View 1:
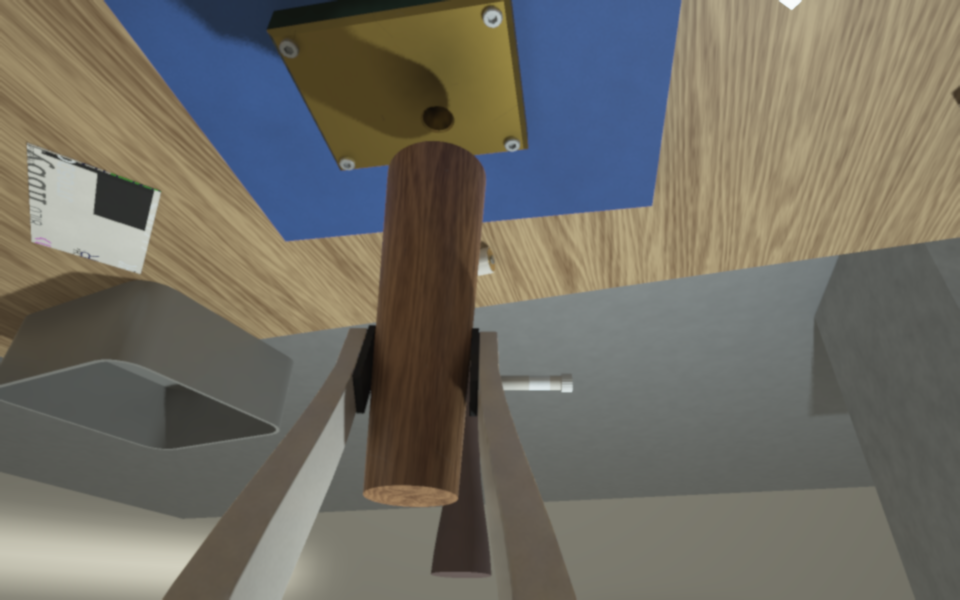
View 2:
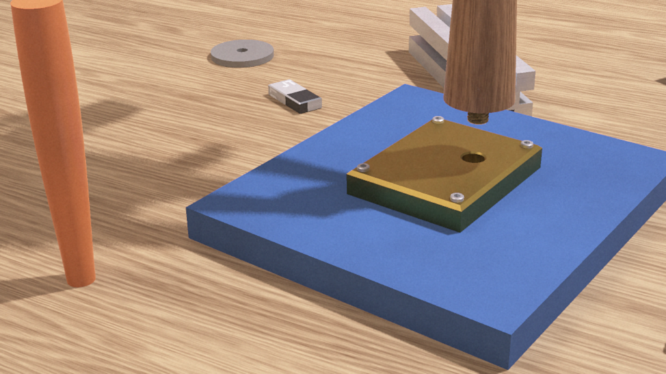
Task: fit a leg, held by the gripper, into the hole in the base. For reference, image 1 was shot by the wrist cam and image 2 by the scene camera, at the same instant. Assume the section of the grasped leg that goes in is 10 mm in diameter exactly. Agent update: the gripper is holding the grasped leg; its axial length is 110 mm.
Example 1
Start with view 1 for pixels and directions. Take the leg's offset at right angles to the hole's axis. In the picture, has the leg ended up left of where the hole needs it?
No
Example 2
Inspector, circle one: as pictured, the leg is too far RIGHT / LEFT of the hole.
Right
